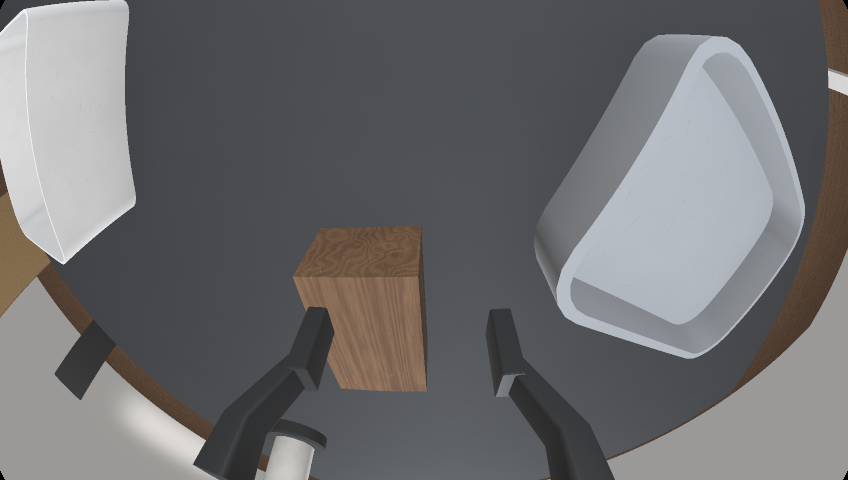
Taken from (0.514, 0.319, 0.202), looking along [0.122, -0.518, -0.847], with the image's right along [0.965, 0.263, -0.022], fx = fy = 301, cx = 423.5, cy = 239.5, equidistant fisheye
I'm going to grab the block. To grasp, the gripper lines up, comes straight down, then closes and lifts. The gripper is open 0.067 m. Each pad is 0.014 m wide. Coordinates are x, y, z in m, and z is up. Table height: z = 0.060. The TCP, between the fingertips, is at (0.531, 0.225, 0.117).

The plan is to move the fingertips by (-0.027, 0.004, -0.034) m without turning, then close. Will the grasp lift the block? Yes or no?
Yes

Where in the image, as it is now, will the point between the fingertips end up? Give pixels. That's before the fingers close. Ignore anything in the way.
(360, 255)

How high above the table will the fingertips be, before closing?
0.024 m

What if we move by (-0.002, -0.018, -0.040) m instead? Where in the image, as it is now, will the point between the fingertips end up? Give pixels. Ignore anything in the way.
(400, 290)

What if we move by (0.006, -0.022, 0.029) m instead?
(405, 408)

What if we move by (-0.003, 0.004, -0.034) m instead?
(408, 266)

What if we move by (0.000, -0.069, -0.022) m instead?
(385, 366)

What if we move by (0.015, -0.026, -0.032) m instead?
(425, 315)

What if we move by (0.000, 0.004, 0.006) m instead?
(409, 327)

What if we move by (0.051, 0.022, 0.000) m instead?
(539, 308)

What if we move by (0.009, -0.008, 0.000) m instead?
(423, 339)
